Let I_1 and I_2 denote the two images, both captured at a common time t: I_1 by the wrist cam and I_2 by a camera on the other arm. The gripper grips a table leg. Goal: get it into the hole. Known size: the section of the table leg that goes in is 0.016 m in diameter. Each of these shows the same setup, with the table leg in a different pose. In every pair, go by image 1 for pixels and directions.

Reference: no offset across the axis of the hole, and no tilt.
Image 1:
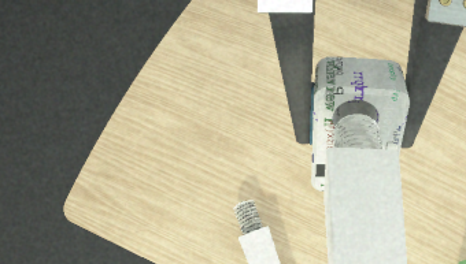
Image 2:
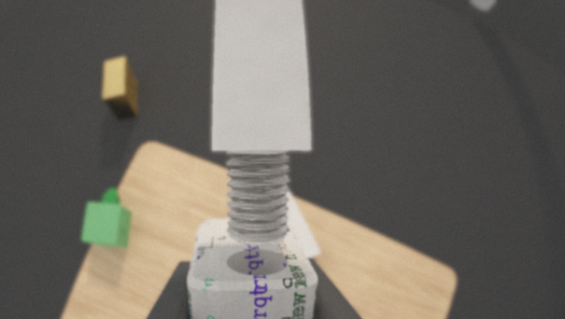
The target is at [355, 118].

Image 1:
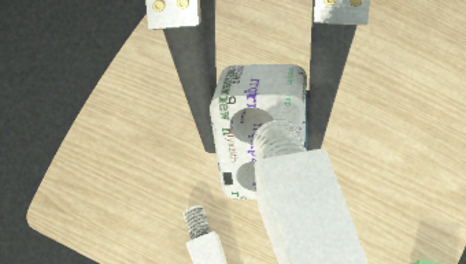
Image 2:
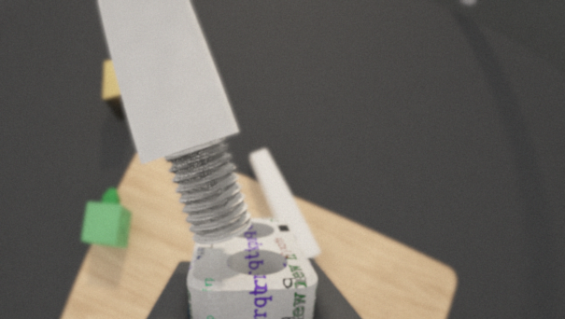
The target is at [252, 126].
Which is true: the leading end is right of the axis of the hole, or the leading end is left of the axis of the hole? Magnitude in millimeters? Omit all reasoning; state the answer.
8 mm right

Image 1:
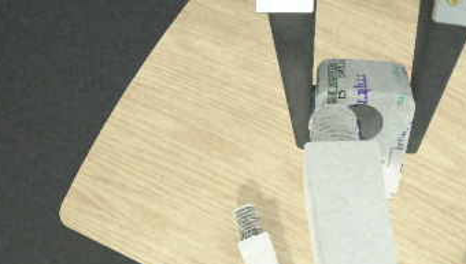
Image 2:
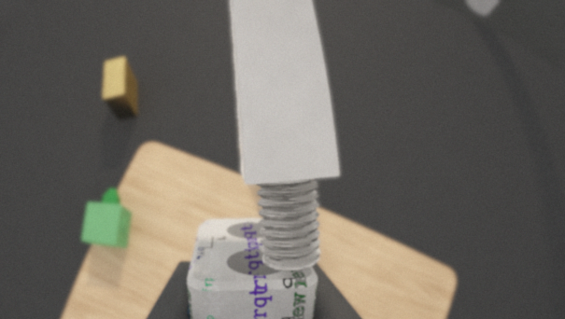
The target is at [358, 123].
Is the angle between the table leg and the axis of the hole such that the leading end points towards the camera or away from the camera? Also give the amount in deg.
3 deg towards
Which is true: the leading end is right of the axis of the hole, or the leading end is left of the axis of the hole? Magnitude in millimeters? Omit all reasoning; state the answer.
9 mm left

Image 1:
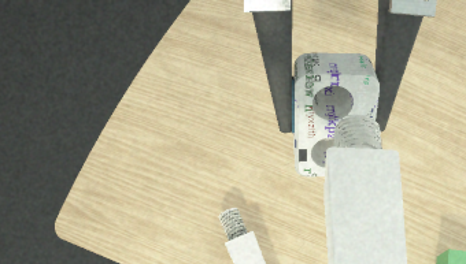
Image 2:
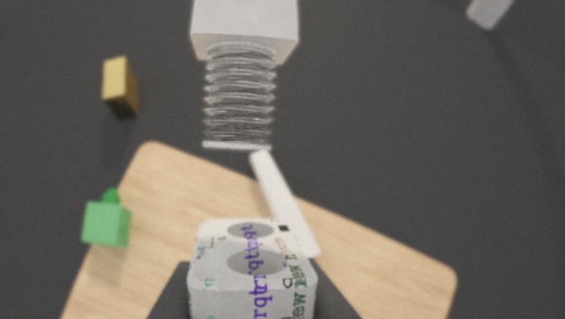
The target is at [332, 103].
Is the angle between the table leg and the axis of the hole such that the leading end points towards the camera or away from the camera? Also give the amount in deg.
4 deg towards
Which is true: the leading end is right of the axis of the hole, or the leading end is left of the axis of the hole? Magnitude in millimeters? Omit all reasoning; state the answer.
7 mm right
